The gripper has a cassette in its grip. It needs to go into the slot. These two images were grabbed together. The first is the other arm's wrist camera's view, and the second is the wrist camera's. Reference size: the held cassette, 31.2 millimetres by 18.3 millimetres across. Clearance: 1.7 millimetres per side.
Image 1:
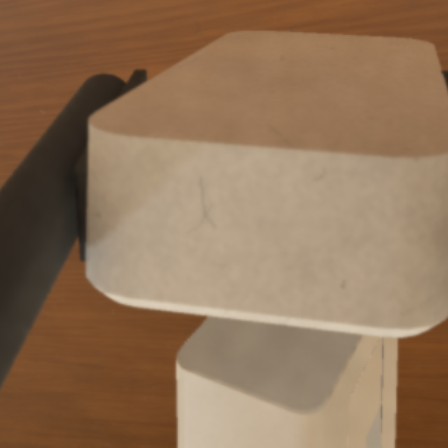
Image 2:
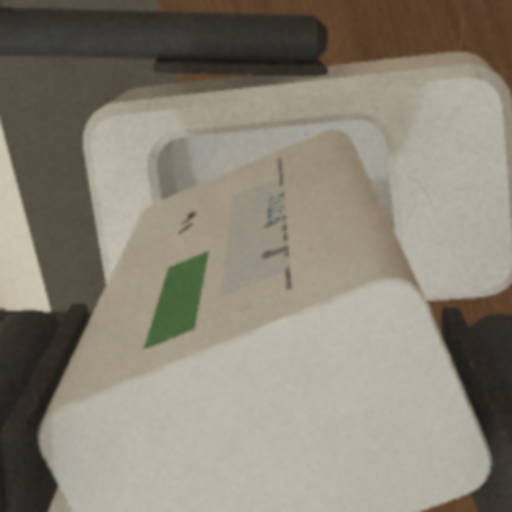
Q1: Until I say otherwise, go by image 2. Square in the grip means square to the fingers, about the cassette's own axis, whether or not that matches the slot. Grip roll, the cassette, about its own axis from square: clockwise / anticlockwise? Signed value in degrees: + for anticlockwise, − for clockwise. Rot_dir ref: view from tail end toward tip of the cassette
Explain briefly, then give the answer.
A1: Across its tip, its midline runs from [159, 271] to [370, 184]
Square in the fingers, that would run from [149, 227] to [379, 229]
So it's rolled about 24° anticlockwise
=> 24
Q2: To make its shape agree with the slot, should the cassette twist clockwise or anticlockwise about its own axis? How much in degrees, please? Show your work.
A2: Across its tip, its midline runs from [159, 271] to [370, 184]
Matched to the slot, that would run from [150, 241] to [378, 215]
So it's rolled about 16° anticlockwise
=> 16° clockwise
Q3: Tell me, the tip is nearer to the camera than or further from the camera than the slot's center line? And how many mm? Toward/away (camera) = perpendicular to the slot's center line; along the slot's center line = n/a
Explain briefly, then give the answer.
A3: Image 2: tip at [263, 228], slot at [273, 201]
Image 1: tip at [299, 303], slot at [303, 202]
Let g be the gap along the axis, d the offset away from image 2's camera, and s the offset to the right in image 2
s ≈ -0.1 mm
In image 2 it looks 3.9 mm out along the axis: 0.29 g + 0.96 d = 3.9
In image 1 it looks 11.9 mm out along the axis: 0.93 g + 0.12 d - 0.36 s = 11.9
Solving: g = 12.7 mm, d = 0.2 mm
=> 0.2 mm further
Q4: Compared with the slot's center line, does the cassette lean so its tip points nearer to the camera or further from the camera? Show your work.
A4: If it were straight, the cassette would be seen about 19° from end-on
It's seen about 17° from end-on
Its tail end leans 19 - 17 = 2° nearer to the camera, so its tip points further from the camera
=> further
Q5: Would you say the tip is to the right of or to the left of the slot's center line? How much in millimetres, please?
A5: 0.1 mm left
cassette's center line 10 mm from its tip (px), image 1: [298, 375]
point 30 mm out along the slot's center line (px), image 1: [296, 435]
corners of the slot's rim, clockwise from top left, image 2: [150, 142], [383, 118], [398, 261], [171, 278]
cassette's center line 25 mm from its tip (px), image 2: [263, 293]
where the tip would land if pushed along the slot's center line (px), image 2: [272, 202]
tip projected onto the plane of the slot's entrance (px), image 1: [302, 202]
